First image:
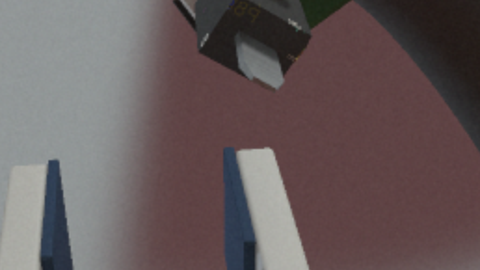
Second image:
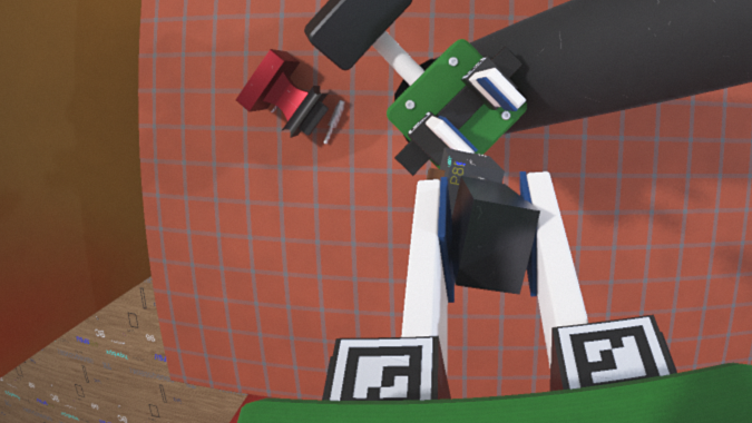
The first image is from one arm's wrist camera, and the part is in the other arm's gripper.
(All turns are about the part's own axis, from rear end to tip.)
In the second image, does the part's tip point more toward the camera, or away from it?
Away

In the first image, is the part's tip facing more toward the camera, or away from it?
Toward

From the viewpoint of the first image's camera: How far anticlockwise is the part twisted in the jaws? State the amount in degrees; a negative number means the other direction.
17
